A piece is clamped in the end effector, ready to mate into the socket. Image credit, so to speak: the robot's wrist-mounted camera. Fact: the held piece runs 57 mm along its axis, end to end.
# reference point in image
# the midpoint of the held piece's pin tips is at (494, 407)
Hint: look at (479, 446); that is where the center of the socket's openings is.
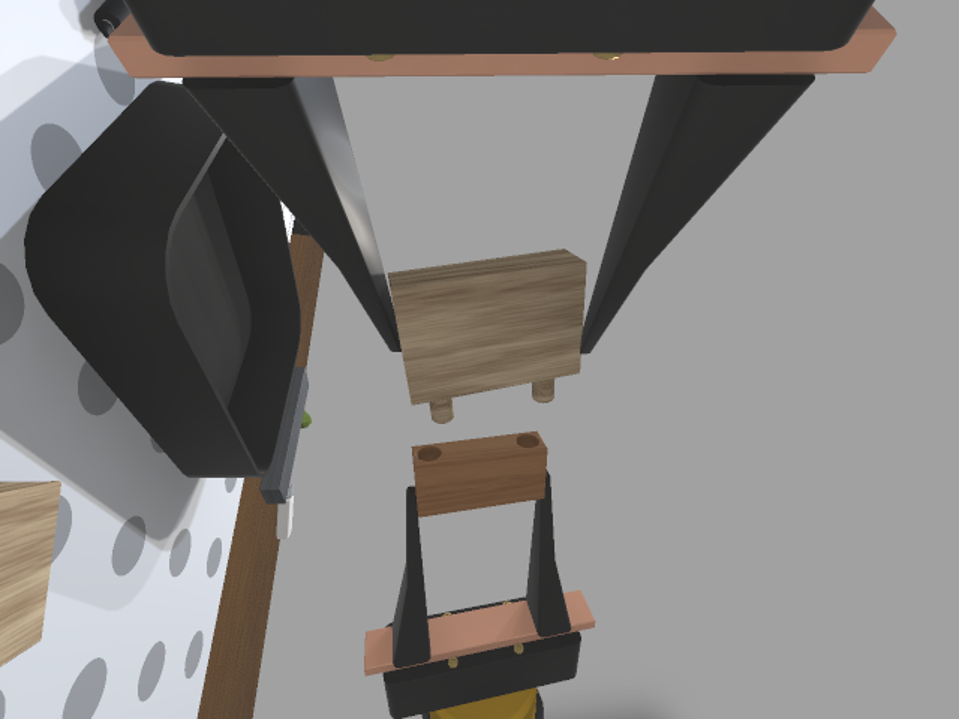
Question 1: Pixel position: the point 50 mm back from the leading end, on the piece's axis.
(487, 287)

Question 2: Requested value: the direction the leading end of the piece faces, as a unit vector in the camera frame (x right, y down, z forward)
[0.07, 0.86, 0.51]

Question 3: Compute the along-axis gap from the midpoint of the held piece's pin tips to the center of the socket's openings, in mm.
18 mm

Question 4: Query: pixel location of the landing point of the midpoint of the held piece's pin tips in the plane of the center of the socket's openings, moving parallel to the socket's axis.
(494, 444)

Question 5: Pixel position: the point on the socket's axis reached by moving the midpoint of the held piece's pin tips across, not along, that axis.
(478, 410)

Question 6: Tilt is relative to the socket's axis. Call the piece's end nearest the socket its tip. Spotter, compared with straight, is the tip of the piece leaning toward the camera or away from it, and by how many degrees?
Away from the camera, 6°

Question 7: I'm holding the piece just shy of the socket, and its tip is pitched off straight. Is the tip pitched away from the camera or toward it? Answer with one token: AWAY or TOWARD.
AWAY

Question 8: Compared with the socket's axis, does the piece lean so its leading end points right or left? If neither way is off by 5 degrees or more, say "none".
none

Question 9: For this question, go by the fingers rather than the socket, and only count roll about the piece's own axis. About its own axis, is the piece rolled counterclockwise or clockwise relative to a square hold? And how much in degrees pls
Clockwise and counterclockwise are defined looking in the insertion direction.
Counterclockwise, 15 degrees

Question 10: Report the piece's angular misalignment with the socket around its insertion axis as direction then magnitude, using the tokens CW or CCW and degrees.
CCW 2

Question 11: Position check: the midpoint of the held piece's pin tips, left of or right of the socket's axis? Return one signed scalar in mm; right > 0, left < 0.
6

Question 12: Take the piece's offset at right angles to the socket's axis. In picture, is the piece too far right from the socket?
Yes

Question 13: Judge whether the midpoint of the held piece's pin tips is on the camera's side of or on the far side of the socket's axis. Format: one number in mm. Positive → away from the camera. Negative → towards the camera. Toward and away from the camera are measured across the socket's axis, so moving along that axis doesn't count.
2

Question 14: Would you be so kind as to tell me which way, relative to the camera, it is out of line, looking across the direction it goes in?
Away from the camera
